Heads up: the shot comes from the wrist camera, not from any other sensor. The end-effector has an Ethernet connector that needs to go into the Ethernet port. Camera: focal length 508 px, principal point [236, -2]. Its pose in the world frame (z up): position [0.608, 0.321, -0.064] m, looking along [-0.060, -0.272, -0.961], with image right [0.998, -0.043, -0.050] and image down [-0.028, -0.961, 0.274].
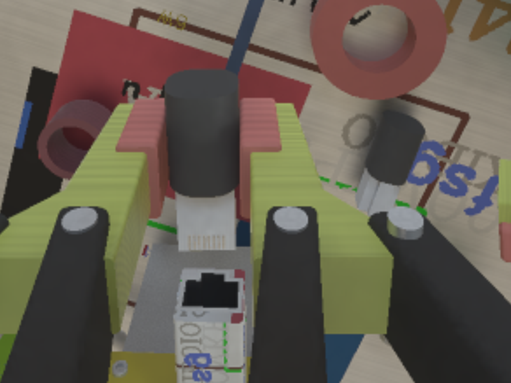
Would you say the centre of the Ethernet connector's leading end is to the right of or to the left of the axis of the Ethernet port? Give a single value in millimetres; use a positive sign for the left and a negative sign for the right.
0.3
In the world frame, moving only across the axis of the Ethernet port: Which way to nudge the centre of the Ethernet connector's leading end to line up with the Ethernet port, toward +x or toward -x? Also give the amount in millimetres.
+x, 0.1 mm
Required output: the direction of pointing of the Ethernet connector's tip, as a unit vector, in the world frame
[-0.02, -1.00, 0.02]
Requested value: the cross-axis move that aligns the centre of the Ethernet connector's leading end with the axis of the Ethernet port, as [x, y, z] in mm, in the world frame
[0.1, 0.0, -2.1]
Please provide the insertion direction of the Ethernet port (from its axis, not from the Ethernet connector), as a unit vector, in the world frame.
[-0.03, -1.00, 0.00]
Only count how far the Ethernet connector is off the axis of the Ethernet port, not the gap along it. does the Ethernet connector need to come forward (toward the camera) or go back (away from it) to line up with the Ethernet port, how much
back, 2.1 mm
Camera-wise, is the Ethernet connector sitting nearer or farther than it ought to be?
nearer
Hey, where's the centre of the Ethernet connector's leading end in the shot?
[207, 239]
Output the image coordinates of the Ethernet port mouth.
[211, 293]
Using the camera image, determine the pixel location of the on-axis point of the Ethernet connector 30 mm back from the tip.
[202, 110]
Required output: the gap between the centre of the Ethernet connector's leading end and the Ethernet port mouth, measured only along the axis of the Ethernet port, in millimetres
16.4 mm
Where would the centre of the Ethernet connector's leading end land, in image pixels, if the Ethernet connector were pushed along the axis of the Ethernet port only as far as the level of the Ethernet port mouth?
[209, 301]
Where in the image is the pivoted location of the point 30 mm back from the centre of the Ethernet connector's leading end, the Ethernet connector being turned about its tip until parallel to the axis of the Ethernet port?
[204, 111]
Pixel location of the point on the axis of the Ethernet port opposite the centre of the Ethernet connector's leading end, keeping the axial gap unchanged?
[209, 232]
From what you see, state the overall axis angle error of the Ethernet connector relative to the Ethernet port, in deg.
1.1°
